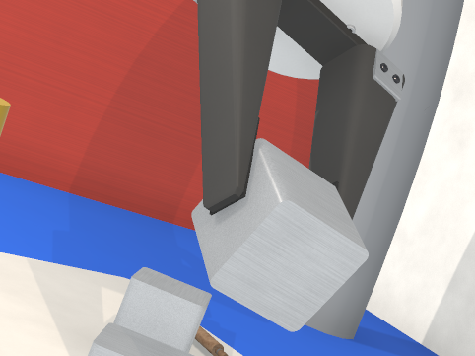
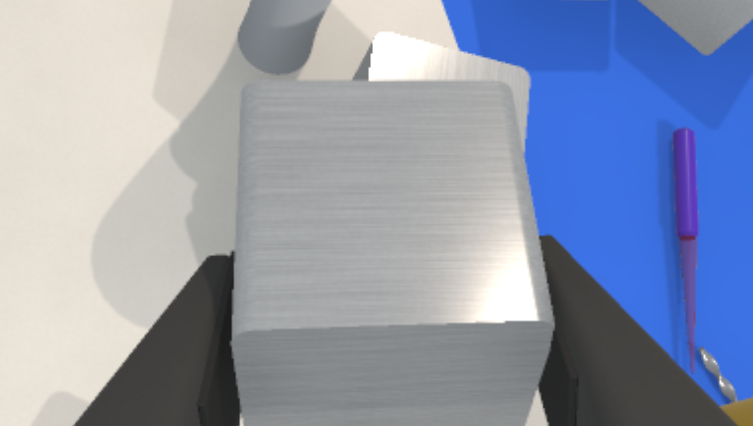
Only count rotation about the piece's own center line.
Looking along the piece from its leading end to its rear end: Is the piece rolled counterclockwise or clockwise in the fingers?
counterclockwise
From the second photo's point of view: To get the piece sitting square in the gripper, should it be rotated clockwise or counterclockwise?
counterclockwise
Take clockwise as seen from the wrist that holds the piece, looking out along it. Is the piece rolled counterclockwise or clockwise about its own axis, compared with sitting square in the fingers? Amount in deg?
4° clockwise
